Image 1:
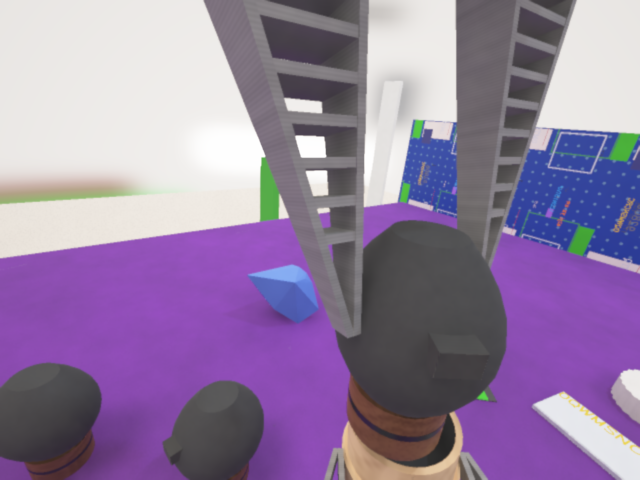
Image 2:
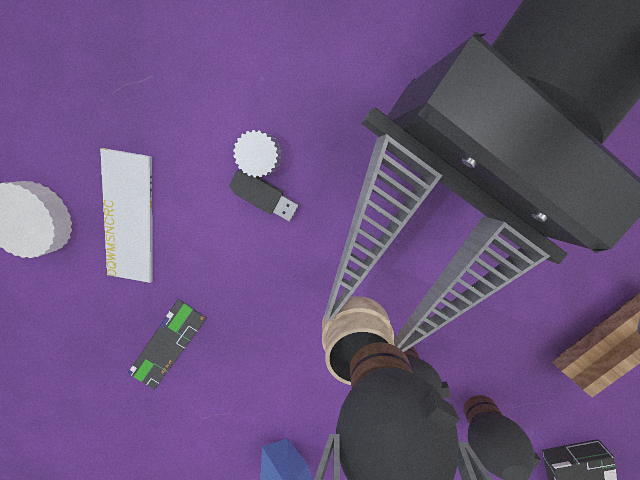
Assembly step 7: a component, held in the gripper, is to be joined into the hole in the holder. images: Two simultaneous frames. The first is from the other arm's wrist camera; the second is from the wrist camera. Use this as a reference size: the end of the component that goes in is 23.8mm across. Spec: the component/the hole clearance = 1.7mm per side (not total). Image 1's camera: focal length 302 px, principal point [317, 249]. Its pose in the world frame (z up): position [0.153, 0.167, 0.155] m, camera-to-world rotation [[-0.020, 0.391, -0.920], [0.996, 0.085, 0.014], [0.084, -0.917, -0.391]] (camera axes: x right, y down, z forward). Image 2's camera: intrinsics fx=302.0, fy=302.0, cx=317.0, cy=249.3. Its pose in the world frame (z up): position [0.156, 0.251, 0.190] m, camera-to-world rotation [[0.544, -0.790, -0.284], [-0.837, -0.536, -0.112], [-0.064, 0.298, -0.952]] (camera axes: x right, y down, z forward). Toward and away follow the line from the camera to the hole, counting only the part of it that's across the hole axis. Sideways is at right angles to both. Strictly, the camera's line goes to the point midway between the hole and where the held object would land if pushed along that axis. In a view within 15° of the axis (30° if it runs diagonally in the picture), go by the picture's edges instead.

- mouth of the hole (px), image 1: [403, 417]
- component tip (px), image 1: [391, 416]
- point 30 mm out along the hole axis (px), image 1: [417, 328]
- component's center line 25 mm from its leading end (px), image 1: [407, 338]
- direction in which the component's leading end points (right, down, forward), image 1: [-0.05, 0.92, 0.38]
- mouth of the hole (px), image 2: [361, 358]
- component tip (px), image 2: [379, 365]
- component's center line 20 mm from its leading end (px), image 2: [387, 405]
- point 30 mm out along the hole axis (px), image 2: [372, 421]
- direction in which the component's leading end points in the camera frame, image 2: [0.04, -0.32, 0.95]
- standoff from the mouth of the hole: 0.56 cm
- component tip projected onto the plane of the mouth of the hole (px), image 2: [376, 356]
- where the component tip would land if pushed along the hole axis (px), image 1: [389, 431]
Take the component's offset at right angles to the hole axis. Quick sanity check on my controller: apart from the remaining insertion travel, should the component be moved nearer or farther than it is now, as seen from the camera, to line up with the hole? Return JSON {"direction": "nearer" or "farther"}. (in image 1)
{"direction": "farther"}
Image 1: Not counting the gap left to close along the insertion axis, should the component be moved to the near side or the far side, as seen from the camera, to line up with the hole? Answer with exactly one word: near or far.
far
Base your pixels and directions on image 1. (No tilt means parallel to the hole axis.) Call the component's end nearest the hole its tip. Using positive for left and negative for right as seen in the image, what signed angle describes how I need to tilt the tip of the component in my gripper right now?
-3°
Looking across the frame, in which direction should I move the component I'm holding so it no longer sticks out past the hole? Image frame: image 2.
To the left.
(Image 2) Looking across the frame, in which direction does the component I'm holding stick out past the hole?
To the right.
